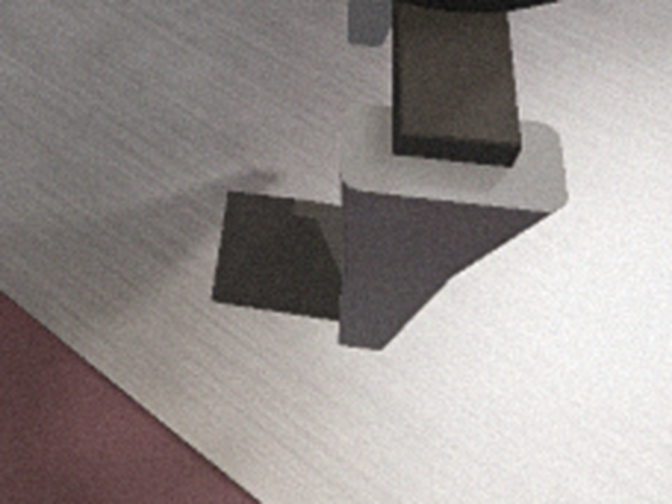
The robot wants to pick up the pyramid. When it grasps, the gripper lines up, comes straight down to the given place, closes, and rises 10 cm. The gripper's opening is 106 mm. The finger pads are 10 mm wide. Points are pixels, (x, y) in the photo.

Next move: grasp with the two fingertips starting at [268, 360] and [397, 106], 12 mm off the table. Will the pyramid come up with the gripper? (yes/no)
no
